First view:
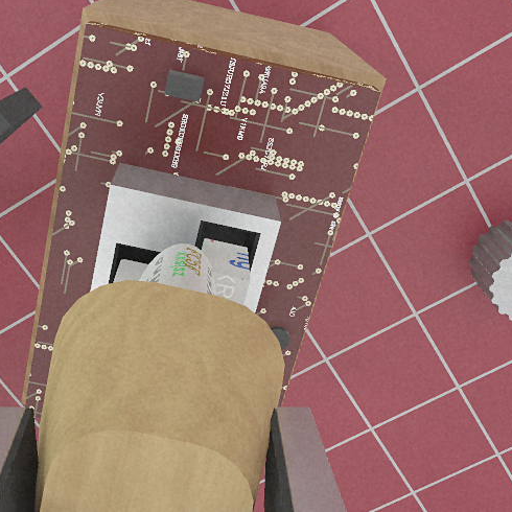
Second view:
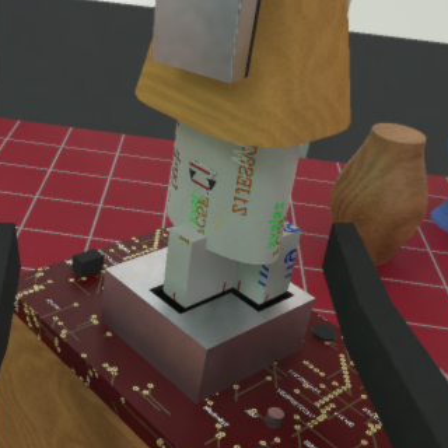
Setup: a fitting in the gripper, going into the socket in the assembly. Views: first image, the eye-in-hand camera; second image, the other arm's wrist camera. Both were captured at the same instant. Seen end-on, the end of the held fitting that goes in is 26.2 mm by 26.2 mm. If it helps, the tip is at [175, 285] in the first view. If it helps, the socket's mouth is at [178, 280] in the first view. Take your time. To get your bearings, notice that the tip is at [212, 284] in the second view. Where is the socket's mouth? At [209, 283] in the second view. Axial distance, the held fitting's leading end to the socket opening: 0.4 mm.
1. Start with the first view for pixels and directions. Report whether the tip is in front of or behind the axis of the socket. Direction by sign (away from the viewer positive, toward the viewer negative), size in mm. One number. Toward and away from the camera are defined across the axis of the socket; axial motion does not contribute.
1.2
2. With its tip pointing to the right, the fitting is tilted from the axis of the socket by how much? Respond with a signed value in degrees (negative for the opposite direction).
1
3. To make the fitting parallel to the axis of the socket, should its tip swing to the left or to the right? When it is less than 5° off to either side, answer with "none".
none
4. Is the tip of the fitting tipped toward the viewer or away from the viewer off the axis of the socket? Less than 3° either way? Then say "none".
none
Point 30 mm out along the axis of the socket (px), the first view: [170, 351]
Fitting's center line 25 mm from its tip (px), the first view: [167, 341]
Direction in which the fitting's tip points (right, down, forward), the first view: [0.03, -0.35, 0.94]
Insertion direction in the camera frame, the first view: [0.02, -0.37, 0.93]
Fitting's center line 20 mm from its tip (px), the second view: [223, 213]
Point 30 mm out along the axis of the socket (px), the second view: [229, 174]
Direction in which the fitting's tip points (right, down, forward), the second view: [-0.07, 0.85, 0.53]
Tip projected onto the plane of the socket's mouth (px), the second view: [212, 286]
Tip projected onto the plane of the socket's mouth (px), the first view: [176, 284]
